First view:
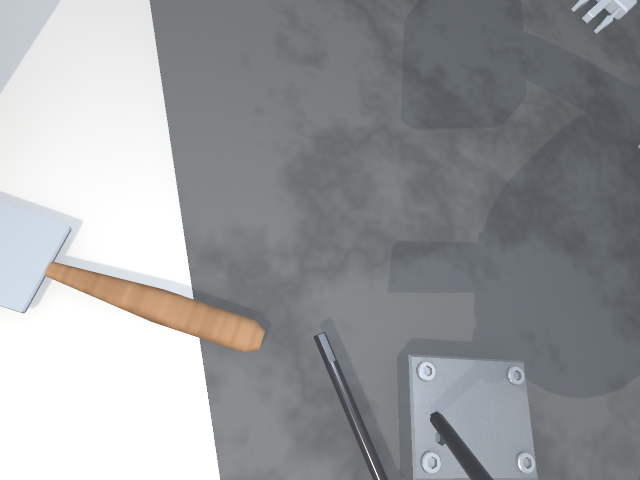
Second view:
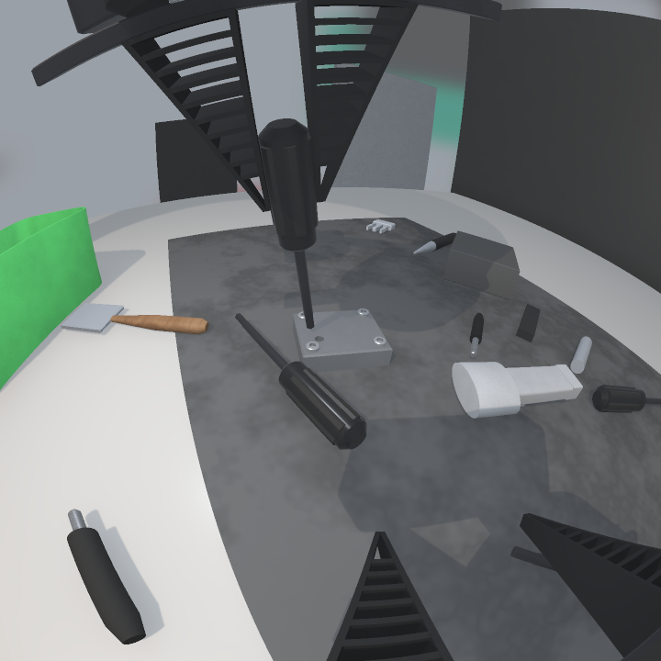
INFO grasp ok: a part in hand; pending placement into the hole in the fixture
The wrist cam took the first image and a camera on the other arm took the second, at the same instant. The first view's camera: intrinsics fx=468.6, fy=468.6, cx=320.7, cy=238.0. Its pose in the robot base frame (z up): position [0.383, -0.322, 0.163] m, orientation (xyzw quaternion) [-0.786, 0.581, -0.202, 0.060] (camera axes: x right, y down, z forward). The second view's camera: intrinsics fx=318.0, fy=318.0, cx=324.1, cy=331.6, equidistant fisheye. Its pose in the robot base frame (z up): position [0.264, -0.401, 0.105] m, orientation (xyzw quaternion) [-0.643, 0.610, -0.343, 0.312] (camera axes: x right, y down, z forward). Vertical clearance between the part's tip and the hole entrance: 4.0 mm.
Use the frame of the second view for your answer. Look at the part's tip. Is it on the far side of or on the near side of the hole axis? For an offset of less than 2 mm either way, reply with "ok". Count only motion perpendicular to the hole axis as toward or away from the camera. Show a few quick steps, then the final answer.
The second view: tip at (310, 325), hole at (319, 338)
The first view: tip at (436, 417), hole at (441, 437)
Let g be the gap along the axis, d the offset away from the second view's camera, and s the offset to the right in the second view
s ≈ -4.9 mm
In the second view it looks 6.3 mm out along the axis: 0.81 g + 0.59 d + 0.01 s = 6.3
In the first view it looks -5.8 mm across the axis (down is positive): -0.99 d + 0.12 s = -5.8
Solving: g = 4.0 mm, d = 5.3 mm
Answer: far side

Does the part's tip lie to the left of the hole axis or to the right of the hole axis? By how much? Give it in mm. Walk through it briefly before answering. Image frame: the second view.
Tip at (310, 325), hole at (319, 338)
Gap along the axis ≈ 4.0 mm
Pushed straight in, it lands at (310, 332)
Its miss has a component of 9.6 px left
Scale that way ≈ 1.96 px/mm
Offset = 9.6 / 1.96 = 4.9 mm
Answer: left, 4.9 mm

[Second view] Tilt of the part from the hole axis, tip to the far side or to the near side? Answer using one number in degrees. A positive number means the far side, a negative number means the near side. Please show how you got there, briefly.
If it were straight, the part would be seen about 56° from end-on
It's seen about 34° from end-on
Its tail end leans 56 - 34 = 22° to the near side, so its tip points to the far side
Answer: 22

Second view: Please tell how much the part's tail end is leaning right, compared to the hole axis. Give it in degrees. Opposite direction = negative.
-6
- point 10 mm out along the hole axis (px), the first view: (457, 439)
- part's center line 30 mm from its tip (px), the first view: (469, 463)
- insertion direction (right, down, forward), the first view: [-0.25, 0.33, 0.91]
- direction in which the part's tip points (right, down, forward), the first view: [-0.05, -0.01, 1.00]
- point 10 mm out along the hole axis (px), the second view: (320, 322)
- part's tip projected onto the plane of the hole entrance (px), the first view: (430, 417)

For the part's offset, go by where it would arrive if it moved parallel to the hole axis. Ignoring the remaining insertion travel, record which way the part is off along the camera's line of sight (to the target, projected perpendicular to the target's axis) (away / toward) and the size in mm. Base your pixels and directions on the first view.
Toward, 4.0 mm

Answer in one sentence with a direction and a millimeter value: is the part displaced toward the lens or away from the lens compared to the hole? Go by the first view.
It is displaced 4.0 mm toward the lens.

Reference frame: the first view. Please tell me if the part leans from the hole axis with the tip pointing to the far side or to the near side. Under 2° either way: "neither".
far side

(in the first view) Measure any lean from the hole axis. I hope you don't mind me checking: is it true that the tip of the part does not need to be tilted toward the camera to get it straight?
No
